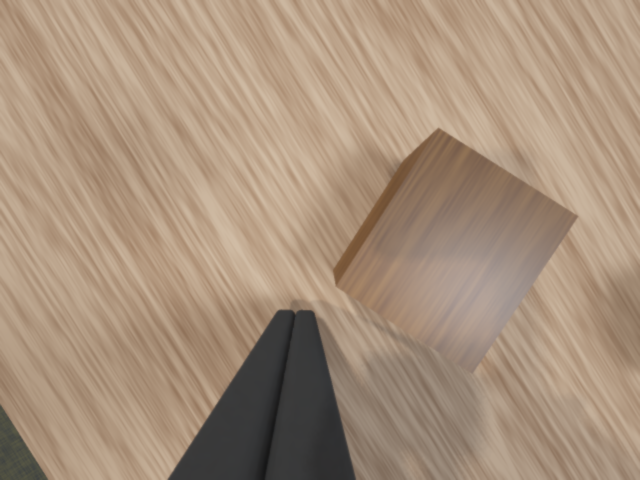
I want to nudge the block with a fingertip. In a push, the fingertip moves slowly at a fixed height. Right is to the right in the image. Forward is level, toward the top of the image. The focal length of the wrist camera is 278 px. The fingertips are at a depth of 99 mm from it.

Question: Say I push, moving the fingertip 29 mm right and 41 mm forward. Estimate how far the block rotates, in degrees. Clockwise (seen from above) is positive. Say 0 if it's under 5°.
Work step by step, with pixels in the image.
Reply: The push goes from [296, 327] to [380, 211].
In the image, it goes mostly up.
The center of mass is at [431, 248]. Projected to the push's height, it's at [421, 246].
The push's line passes left of the center of mass.
Pushing up, left of the center of mass, turns it clockwise.
Answer: 42
